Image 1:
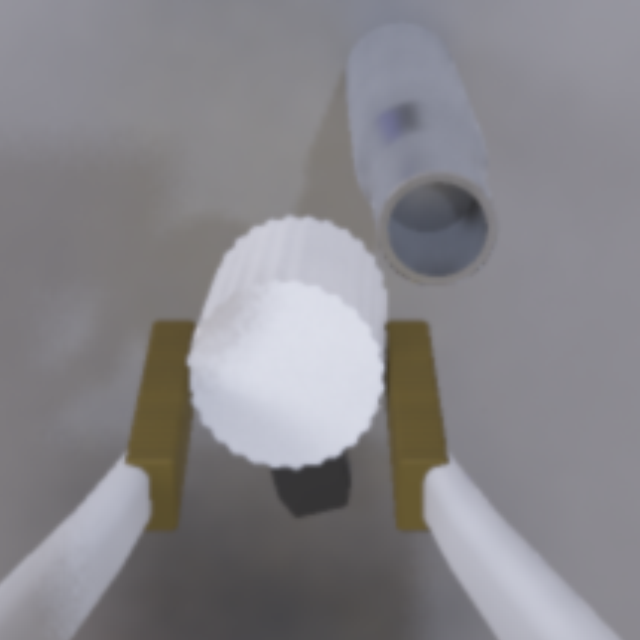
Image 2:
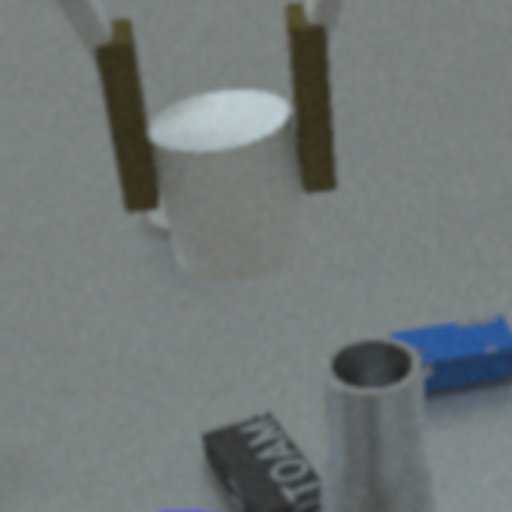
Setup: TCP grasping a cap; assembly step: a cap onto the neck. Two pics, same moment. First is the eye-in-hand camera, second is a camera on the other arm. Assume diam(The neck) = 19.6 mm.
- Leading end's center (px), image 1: (299, 300)
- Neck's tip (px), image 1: (437, 229)
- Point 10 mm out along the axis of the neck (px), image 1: (443, 254)
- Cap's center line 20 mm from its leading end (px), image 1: (288, 359)
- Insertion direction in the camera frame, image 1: [-0.01, -0.18, 0.98]
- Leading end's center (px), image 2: (244, 245)
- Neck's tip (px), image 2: (372, 364)
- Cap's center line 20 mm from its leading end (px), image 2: (223, 144)
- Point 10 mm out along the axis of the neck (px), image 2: (370, 321)
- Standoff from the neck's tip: 28.9 mm
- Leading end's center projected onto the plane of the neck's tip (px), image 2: (258, 373)
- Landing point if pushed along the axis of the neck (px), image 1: (299, 223)

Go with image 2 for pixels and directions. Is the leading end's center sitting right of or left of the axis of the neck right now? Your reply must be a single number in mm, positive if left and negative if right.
22.1

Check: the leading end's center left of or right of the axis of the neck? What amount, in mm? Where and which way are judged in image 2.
Left, 22.1 mm

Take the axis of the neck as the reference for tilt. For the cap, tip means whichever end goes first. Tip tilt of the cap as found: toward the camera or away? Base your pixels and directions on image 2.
As found, the tip is tilted 3° toward the camera.

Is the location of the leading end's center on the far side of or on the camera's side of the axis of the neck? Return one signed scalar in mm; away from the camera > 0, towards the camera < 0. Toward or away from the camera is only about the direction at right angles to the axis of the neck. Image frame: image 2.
-0.3

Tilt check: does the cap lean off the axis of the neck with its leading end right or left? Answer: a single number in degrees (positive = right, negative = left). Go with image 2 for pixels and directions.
4

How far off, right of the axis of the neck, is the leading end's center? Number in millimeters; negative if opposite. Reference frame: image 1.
-21.7

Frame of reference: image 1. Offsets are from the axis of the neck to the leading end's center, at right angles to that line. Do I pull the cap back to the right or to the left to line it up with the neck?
right
